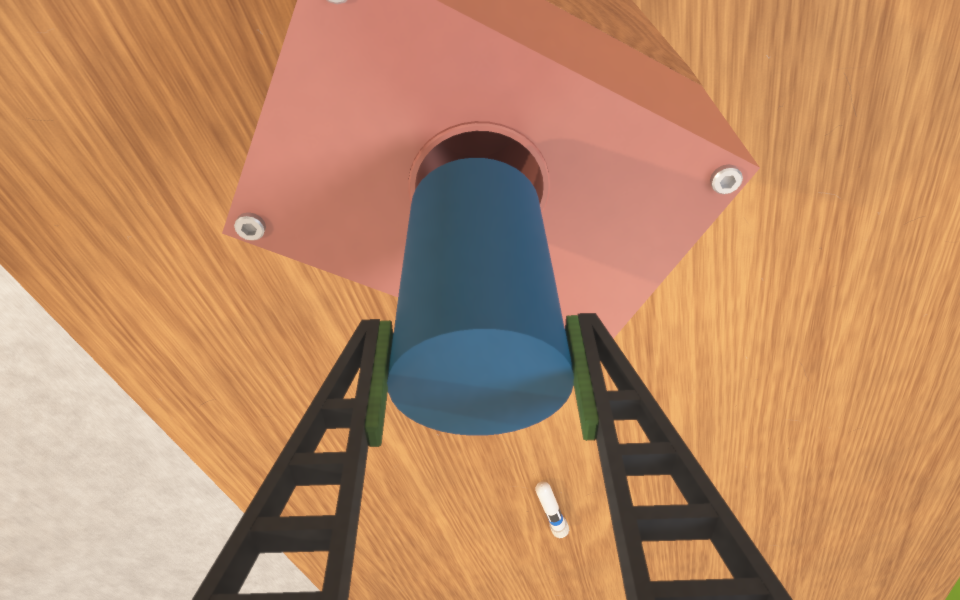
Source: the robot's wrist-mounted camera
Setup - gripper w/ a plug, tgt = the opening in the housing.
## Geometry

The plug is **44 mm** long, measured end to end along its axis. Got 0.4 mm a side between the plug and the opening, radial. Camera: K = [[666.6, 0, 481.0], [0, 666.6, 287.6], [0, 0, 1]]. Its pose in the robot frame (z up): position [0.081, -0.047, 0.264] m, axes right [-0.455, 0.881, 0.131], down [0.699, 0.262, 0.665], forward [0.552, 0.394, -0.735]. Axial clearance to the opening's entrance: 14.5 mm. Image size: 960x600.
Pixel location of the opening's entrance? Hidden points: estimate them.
[479, 190]

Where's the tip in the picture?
[475, 210]

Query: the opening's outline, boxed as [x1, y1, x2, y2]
[415, 130, 543, 242]

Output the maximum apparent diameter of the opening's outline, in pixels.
128 px

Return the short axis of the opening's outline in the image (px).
111 px

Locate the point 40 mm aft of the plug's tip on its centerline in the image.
[480, 369]

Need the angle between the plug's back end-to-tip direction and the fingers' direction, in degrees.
8°

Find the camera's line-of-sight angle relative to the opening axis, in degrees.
31°

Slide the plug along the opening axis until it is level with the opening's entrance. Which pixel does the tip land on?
[474, 175]

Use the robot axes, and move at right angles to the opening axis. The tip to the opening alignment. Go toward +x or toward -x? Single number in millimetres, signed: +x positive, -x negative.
2.9

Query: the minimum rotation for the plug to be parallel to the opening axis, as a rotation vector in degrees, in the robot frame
[4, -7, -1]

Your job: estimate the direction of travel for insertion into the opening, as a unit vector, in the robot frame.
[0.00, 0.12, -0.99]

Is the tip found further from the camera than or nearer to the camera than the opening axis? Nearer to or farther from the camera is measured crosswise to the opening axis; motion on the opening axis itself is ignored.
nearer

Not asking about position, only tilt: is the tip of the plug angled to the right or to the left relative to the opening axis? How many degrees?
0°

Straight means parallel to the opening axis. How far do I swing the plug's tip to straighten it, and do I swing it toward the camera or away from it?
8°, away from the camera

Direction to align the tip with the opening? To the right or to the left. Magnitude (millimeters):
right, 1.0 mm
